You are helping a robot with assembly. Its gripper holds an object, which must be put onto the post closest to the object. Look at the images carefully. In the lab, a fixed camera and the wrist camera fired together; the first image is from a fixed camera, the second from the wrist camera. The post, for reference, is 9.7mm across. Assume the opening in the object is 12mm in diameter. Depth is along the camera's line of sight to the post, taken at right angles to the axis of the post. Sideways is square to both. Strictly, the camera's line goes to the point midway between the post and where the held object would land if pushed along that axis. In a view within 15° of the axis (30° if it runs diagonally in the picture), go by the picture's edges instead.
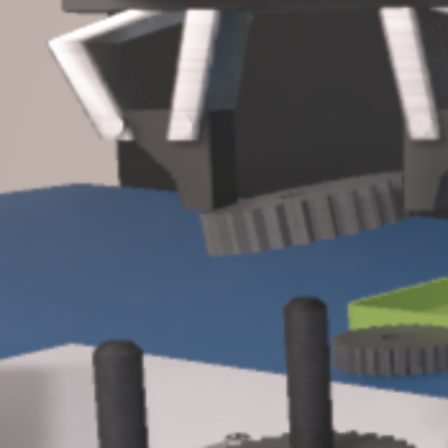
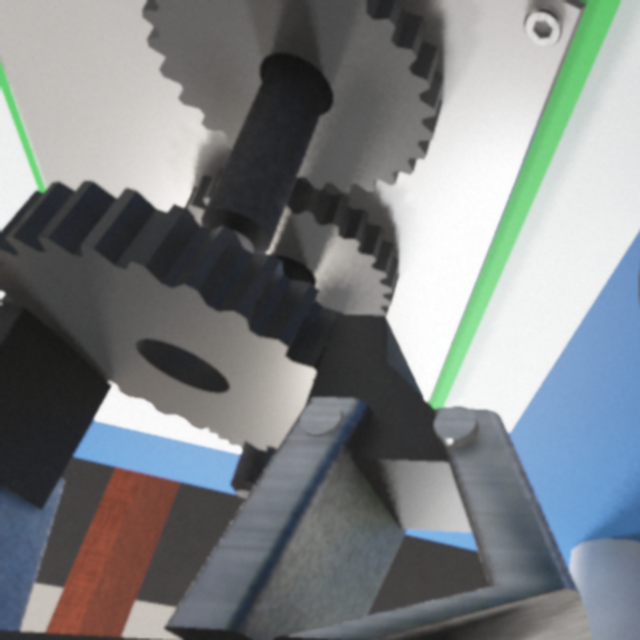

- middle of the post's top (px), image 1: (304, 298)
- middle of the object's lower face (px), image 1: (315, 232)
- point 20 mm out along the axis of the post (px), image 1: (300, 208)
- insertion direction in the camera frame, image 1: [0.01, 0.98, 0.19]
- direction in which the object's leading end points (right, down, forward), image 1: [0.19, 0.97, 0.16]
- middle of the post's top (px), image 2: (232, 242)
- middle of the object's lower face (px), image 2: (215, 316)
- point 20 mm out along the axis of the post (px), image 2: (187, 351)
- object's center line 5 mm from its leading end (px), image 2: (198, 344)
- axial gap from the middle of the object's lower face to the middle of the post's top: 14.6 mm
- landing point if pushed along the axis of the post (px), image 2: (247, 238)
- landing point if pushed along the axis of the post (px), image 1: (318, 297)

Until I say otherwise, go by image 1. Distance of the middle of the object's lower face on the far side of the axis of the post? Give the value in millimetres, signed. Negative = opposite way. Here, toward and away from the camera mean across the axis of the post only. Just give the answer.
0.2

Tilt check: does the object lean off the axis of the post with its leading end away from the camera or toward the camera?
toward

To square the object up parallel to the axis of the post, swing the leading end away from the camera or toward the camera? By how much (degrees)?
away, 3°

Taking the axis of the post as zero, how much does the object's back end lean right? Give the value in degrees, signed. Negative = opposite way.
-9
